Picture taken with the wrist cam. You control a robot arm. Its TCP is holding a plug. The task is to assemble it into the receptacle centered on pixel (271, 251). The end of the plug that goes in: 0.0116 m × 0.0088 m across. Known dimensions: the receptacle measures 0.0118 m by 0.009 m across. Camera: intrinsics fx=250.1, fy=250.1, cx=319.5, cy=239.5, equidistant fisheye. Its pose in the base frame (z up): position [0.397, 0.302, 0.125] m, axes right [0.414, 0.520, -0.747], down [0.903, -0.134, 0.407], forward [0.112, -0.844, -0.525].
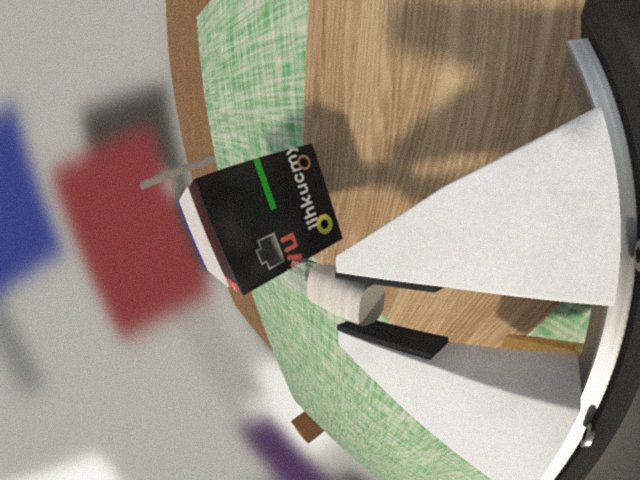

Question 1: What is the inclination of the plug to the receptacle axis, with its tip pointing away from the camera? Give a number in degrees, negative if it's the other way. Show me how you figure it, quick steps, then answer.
If it were straight, the plug would be seen about 32° from end-on
It's seen about 38° from end-on
Its back end leans 38 - 32 = 6° away from the camera, so its tip points toward the camera
Final answer: -6
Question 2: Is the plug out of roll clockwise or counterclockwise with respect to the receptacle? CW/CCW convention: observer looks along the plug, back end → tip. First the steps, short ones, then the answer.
Across its tip, its midline runs from (297, 285) to (298, 258)
Matched to the receptacle, that would run from (301, 284) to (294, 260)
So it's rolled about 21° clockwise
Final answer: clockwise
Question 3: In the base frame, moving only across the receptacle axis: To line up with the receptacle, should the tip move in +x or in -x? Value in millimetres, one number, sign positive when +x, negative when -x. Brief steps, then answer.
Move down in the image ≈ -6.1 mm, along [0.77, -0.15, 0.62]
Move away from the camera ≈ -11.5 mm, along [0.61, -0.12, -0.78]
x: -6.1 × 0.77 + -11.5 × 0.61 = -11.7 mm
Final answer: -11.7
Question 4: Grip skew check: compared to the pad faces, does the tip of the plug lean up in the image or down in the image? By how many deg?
up, 9 deg
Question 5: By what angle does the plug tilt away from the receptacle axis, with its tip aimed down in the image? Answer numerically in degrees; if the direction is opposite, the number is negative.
-6
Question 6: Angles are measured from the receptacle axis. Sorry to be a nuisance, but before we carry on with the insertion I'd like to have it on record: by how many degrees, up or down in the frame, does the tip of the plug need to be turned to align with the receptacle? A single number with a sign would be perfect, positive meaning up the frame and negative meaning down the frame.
-6°
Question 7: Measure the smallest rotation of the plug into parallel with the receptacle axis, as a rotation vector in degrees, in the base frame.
[0, 0, 8]
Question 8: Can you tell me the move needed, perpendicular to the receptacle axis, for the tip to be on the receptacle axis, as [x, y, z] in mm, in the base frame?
[-11.7, 2.2, 5.3]
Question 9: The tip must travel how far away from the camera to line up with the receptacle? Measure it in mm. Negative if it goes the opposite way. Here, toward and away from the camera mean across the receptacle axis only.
-11.5
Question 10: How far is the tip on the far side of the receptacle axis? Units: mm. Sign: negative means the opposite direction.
11.5
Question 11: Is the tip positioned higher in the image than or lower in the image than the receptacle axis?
lower
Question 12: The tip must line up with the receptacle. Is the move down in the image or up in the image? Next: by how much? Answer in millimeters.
up, 6.1 mm
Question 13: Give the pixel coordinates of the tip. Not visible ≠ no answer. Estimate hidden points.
(297, 272)
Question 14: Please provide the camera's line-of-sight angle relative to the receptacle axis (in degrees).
25 deg
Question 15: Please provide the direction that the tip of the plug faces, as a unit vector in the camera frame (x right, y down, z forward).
[-0.63, -0.16, 0.76]
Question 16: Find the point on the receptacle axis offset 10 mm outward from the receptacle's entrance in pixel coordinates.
(282, 253)
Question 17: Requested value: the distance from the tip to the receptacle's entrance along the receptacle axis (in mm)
5.2 mm
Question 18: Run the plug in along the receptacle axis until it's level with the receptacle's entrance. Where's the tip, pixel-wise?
(291, 270)
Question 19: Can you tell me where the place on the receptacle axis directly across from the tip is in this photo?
(277, 252)
